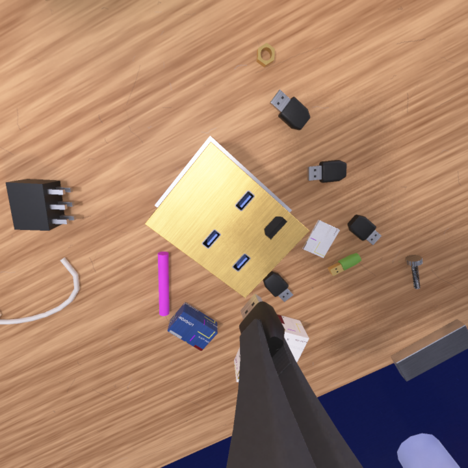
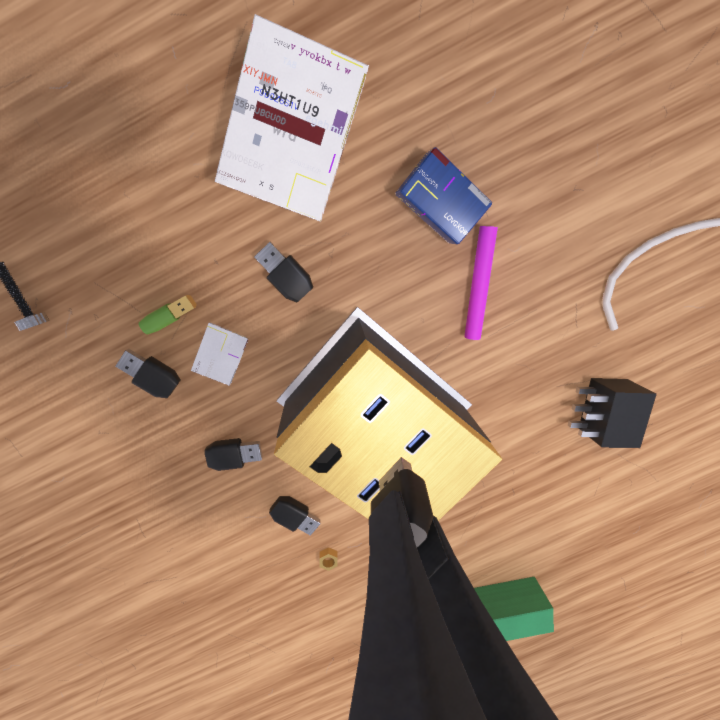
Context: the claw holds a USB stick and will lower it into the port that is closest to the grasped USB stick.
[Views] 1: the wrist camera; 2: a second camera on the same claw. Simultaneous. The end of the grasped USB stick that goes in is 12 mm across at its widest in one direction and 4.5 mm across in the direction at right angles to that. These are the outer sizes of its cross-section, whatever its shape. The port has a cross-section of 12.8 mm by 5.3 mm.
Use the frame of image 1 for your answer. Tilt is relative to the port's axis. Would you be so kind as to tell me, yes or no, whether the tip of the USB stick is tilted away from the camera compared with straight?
No
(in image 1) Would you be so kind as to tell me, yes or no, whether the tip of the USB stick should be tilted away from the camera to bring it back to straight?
Yes
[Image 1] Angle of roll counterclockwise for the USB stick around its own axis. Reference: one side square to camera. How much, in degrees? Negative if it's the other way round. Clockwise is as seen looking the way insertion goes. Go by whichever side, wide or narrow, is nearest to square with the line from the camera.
31
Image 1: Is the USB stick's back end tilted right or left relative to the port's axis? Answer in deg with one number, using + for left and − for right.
-5
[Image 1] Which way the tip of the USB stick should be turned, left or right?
It should be turned to the right.
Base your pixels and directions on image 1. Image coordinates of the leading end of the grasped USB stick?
[250, 303]
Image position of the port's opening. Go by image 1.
[241, 262]
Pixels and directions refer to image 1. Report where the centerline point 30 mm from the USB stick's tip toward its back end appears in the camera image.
[266, 344]
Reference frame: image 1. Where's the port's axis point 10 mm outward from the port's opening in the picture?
[243, 268]
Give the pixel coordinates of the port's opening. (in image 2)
[375, 408]
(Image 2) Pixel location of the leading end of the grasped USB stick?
[394, 472]
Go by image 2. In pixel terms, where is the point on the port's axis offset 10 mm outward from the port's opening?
[377, 418]
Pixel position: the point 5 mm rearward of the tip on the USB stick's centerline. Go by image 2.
[395, 480]
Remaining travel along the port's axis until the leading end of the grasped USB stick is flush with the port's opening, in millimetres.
52 mm
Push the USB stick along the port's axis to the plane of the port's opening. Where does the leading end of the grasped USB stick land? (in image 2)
[377, 407]
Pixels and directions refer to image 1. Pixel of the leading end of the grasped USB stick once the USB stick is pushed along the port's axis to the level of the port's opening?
[240, 263]
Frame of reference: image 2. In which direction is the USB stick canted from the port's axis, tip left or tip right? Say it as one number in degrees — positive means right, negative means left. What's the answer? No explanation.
5
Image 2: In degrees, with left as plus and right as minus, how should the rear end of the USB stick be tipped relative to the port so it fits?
-5°
